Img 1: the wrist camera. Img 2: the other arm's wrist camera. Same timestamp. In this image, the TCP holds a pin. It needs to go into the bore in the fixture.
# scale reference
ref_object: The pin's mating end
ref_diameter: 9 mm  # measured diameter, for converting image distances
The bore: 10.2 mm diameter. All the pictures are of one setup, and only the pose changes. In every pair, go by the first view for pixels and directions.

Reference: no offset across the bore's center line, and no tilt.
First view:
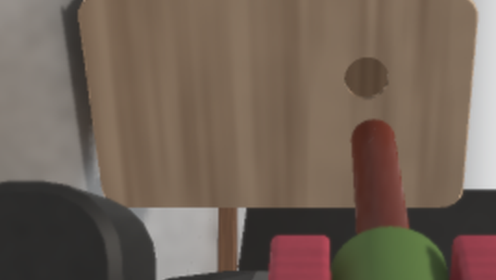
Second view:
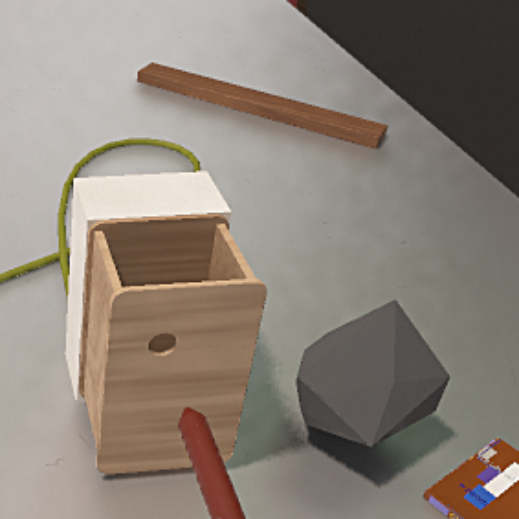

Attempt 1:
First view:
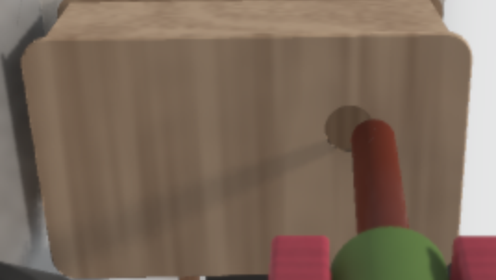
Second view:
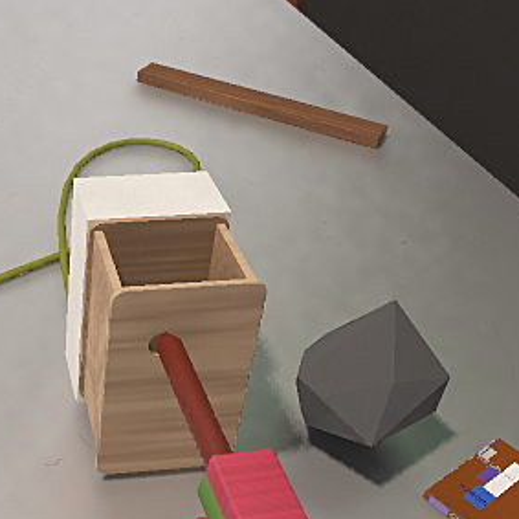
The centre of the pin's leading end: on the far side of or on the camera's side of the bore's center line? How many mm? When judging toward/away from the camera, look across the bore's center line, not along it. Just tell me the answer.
1 mm to the far side
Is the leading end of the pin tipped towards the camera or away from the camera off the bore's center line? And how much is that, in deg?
2.3° towards
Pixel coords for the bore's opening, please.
[349, 129]
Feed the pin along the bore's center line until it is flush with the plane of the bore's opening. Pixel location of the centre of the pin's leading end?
[371, 129]
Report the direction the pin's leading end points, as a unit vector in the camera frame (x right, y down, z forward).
[0.00, -0.55, 0.84]
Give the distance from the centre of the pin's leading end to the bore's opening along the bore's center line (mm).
0

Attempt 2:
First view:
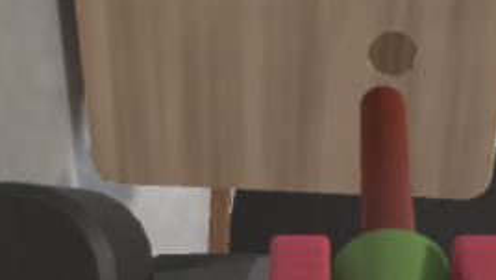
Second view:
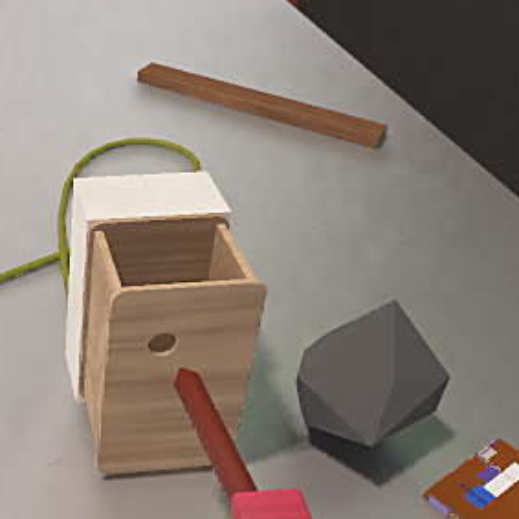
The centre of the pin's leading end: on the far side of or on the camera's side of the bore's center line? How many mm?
3 mm to the far side
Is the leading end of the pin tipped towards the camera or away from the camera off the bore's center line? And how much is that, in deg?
4.0° towards
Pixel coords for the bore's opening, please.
[392, 55]
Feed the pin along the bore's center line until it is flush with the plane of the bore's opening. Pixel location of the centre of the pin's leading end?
[379, 72]
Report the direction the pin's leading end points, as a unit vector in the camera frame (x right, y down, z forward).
[0.02, -0.65, 0.76]
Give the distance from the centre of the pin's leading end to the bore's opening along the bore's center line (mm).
10

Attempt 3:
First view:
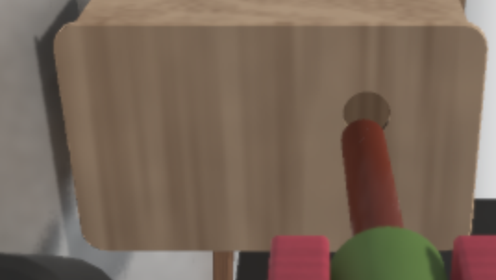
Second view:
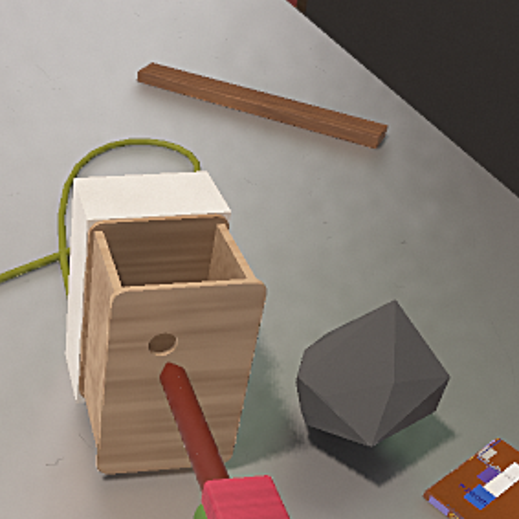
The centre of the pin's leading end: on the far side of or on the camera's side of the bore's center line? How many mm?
0 mm
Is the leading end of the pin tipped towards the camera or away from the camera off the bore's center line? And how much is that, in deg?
0.3° towards
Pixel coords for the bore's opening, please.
[366, 114]
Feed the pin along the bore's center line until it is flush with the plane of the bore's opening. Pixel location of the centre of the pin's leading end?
[359, 114]
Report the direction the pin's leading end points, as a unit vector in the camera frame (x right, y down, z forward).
[-0.03, -0.55, 0.84]
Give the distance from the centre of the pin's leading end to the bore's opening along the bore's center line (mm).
8
